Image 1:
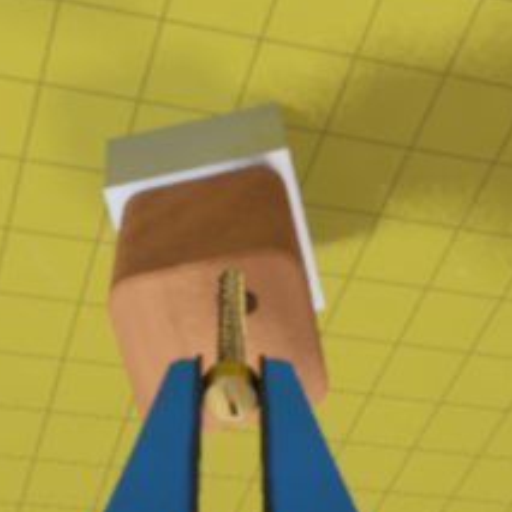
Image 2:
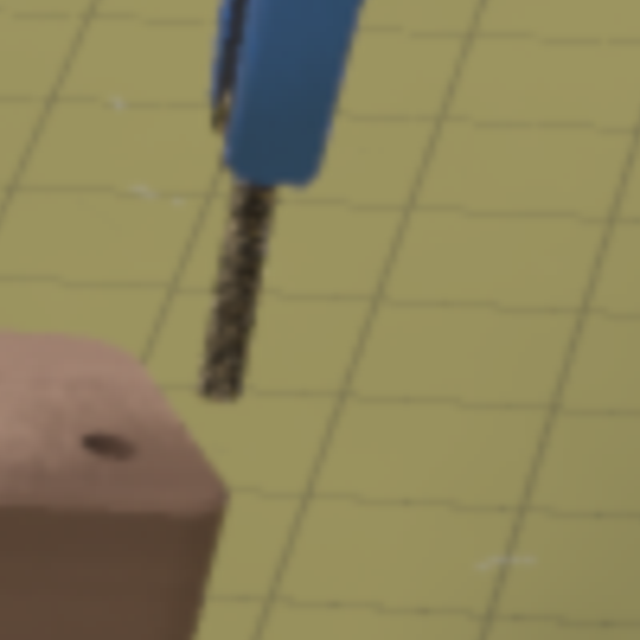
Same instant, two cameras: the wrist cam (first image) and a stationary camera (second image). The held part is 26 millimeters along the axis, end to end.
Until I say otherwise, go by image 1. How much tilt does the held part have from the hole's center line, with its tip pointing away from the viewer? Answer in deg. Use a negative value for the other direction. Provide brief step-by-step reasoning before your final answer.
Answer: If it were straight, the held part would be seen about 34° from end-on
It's seen about 36° from end-on
Its back end leans 36 - 34 = 2° away from the viewer, so its tip points toward the viewer
So: -2

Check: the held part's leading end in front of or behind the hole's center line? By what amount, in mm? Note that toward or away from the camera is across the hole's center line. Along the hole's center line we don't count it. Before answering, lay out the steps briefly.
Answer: Image 1: tip at (230, 277), hole at (244, 303)
Image 2: tip at (218, 395), hole at (109, 446)
Let g be the gap along the axis, d the offset away from image 1's camera, and s the offset to the right in image 1
s ≈ -1.9 mm
In image 1 it looks -4.0 mm out along the axis: 0.57 g + 0.82 d + 0.01 s = -4.0
In image 2 it looks 6.1 mm out along the axis: 0.92 g - 0.09 d - 0.39 s = 6.1
Solving: g = 5.0 mm, d = -8.3 mm
So: 8.3 mm in front

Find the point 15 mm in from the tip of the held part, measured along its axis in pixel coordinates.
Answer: (230, 342)

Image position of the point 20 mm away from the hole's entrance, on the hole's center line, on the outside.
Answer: (249, 385)

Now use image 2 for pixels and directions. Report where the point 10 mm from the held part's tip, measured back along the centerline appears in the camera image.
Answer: (238, 284)

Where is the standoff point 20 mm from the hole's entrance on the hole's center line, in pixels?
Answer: (160, 227)

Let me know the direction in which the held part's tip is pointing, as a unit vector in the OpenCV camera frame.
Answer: [-0.10, 0.90, 0.42]

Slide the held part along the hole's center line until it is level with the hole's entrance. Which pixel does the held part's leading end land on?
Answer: (205, 449)

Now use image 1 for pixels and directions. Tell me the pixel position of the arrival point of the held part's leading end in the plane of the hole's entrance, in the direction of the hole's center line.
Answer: (229, 259)

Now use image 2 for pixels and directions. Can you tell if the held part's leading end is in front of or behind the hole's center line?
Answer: Behind
